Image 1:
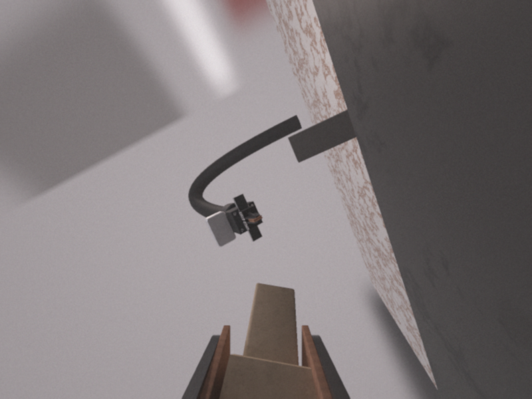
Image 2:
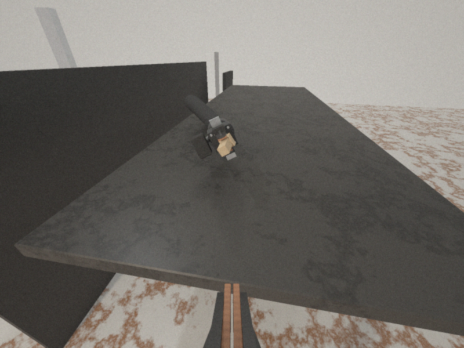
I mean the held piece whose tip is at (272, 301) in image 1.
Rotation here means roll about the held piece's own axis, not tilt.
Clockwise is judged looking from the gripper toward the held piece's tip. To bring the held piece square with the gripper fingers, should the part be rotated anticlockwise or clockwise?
Anticlockwise

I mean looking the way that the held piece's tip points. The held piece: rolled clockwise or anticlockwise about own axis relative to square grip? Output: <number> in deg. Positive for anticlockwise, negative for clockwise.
-7.5

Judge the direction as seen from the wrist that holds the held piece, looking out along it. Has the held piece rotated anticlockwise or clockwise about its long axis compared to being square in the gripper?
Clockwise

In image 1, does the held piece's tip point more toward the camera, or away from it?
Away
